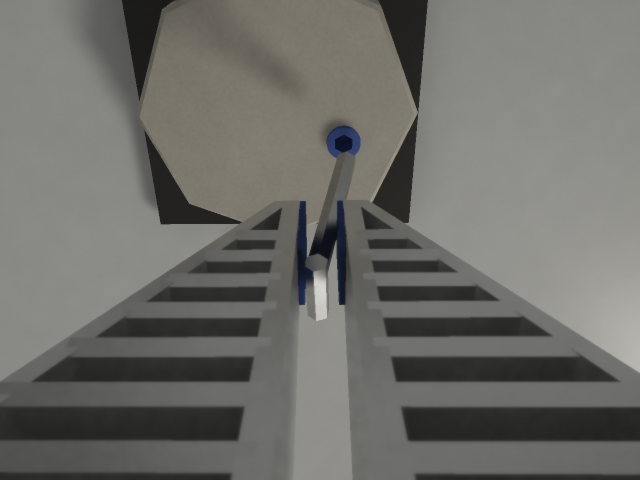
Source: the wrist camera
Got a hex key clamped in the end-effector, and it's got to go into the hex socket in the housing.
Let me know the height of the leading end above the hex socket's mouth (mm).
10 mm
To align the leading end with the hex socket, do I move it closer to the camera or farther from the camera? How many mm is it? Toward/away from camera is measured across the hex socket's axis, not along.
0 mm
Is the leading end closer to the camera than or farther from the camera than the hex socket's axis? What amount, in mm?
0 mm
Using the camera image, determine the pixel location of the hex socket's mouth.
[343, 143]
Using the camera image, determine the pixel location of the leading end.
[346, 158]
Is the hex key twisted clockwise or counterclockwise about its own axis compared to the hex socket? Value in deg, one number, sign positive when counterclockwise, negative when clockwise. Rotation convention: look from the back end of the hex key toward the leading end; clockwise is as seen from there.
0.0
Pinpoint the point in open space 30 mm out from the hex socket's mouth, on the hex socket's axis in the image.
[349, 204]
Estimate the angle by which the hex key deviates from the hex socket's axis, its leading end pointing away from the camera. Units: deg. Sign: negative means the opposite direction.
-12.4
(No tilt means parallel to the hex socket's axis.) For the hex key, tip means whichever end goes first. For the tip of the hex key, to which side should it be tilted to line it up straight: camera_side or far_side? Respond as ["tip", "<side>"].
["tip", "far_side"]
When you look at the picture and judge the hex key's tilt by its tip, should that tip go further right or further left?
The tip should go further left.
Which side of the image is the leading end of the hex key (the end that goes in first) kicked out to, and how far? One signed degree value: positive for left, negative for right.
-12.7°
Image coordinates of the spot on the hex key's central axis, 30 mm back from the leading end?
[319, 257]
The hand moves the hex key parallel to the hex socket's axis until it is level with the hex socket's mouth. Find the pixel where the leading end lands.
[345, 142]
